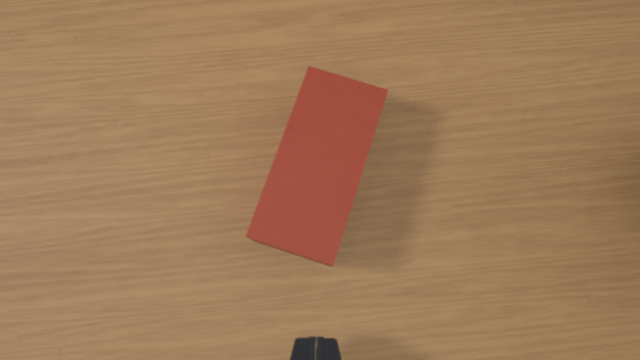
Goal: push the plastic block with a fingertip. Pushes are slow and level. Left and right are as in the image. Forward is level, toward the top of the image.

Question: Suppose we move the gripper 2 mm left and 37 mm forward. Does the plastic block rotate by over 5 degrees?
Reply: No

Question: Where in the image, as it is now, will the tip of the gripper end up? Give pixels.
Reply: (310, 235)

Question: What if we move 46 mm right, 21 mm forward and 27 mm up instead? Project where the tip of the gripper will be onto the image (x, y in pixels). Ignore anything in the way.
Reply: (478, 284)

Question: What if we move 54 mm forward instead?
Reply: (316, 191)
